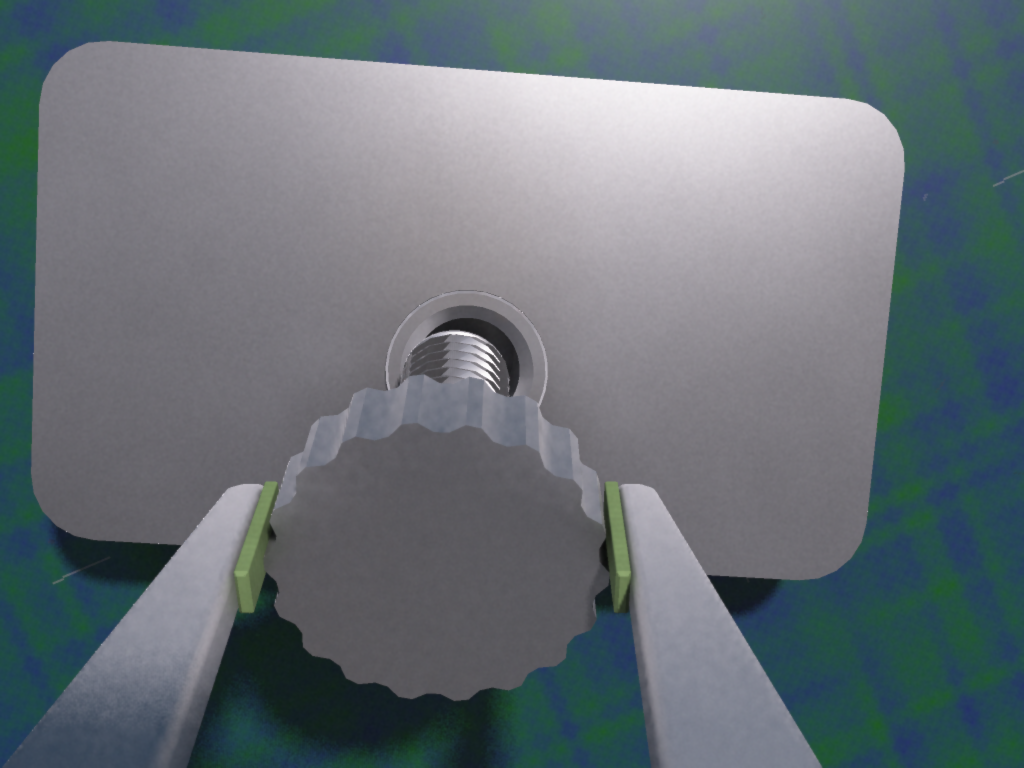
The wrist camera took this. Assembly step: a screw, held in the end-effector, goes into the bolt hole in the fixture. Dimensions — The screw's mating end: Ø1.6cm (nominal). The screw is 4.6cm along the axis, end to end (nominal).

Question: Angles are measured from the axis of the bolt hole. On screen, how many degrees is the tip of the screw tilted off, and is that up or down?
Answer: 22°, up
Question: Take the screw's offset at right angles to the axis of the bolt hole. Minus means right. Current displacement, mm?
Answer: 1.7 mm
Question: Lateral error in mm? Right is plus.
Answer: -1.7 mm
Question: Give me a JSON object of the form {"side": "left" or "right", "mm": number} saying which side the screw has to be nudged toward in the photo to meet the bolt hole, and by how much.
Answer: {"side": "right", "mm": 1.7}
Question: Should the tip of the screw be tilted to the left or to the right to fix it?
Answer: The tip should be tilted to the left.
